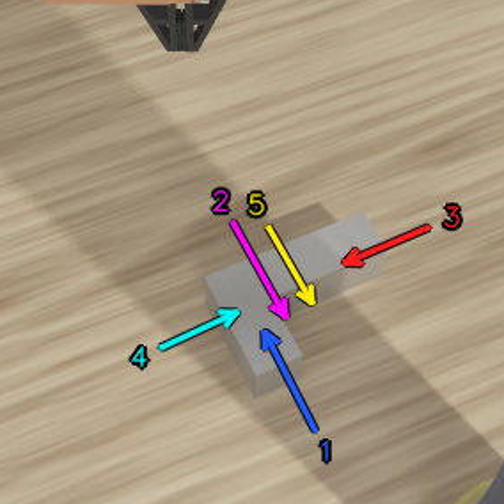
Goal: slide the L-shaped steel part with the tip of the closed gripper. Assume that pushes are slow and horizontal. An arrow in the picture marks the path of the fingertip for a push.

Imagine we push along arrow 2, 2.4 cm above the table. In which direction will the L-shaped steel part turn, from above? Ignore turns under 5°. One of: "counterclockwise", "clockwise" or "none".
counterclockwise
